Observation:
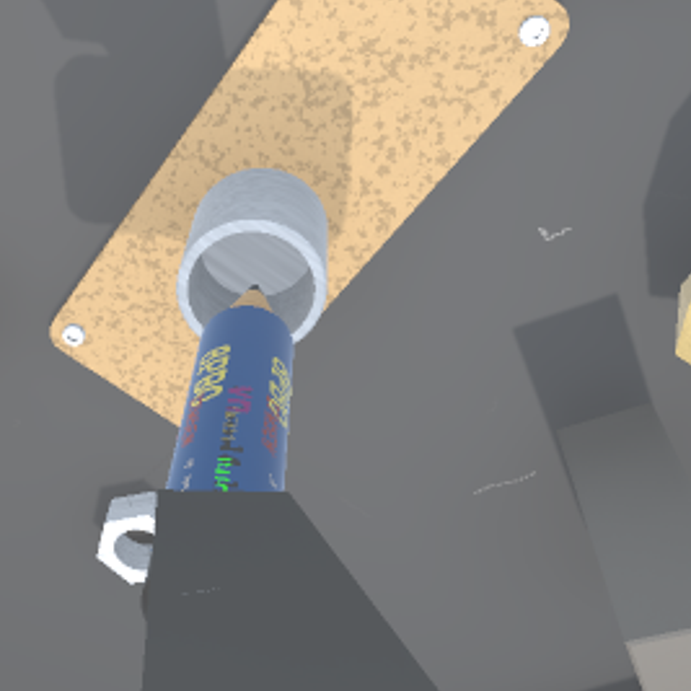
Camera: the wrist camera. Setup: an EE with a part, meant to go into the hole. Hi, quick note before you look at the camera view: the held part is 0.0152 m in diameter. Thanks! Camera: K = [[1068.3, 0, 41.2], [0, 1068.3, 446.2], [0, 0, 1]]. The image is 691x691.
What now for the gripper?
It's lined up and straight, so guide it straight in.
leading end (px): (255, 287)
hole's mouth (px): (250, 291)
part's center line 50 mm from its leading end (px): (233, 431)
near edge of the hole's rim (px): (258, 231)
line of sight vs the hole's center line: 25°
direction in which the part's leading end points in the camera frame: [0.22, -0.53, 0.82]
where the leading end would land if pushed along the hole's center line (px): (255, 285)
